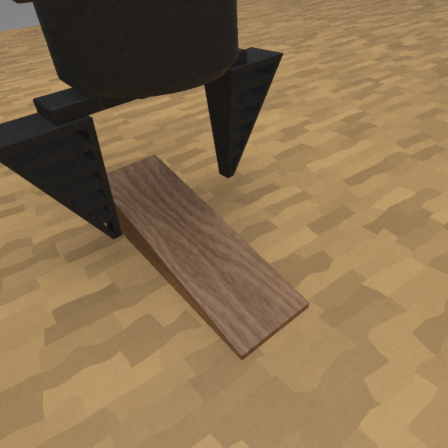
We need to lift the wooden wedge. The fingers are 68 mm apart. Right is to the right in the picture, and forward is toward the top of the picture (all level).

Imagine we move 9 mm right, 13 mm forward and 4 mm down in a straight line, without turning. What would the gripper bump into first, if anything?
The wooden wedge
